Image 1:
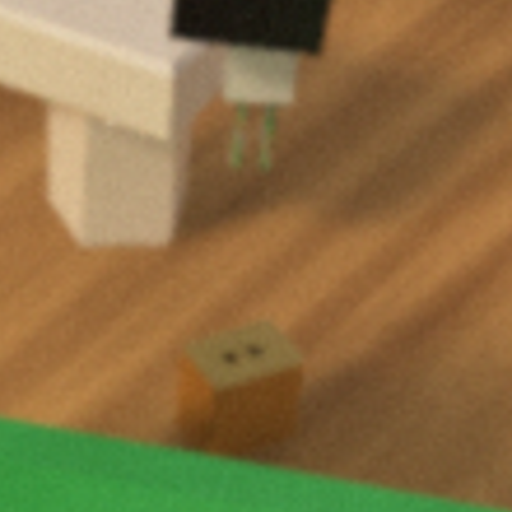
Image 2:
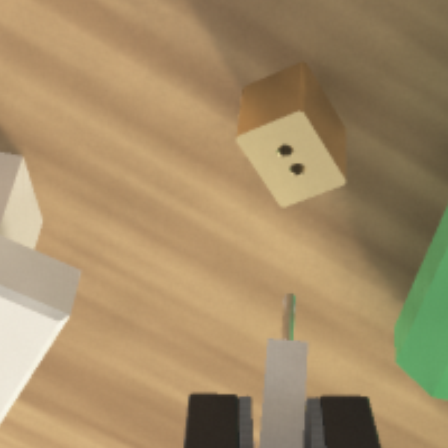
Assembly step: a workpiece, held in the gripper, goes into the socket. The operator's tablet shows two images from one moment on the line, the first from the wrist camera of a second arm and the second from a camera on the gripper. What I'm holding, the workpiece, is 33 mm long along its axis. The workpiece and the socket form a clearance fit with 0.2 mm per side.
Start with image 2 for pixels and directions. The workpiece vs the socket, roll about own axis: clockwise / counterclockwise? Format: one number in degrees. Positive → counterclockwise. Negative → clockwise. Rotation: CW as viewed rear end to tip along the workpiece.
-31
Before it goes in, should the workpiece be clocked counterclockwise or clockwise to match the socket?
counterclockwise
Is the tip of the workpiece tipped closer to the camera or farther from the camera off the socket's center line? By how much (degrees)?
0 degrees
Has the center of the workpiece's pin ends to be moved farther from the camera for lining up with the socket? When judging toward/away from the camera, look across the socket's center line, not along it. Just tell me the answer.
no
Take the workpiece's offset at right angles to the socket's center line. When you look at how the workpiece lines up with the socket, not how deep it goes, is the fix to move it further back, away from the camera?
No
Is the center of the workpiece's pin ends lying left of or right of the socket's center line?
right
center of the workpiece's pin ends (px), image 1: (250, 165)
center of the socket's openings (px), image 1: (243, 353)
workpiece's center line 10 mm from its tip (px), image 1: (259, 84)
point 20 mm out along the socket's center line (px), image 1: (258, 212)
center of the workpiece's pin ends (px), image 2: (289, 307)
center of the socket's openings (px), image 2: (291, 160)
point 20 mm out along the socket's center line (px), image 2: (284, 259)
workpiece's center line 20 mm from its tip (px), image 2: (281, 437)
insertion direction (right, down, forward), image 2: [0.12, -0.66, 0.74]
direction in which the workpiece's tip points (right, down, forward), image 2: [0.12, -0.66, 0.74]
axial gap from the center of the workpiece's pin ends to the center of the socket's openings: 27 mm
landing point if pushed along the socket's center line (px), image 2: (297, 170)
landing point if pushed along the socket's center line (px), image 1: (230, 357)
